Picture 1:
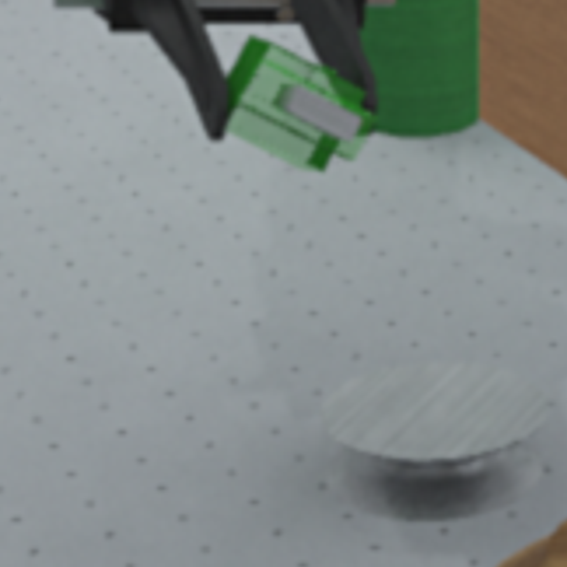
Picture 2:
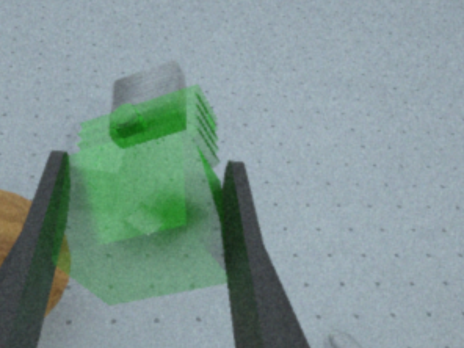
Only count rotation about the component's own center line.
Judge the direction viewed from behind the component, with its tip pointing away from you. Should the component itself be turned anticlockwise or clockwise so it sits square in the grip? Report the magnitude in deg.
Clockwise, 28.5 deg
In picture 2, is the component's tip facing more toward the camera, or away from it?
Away
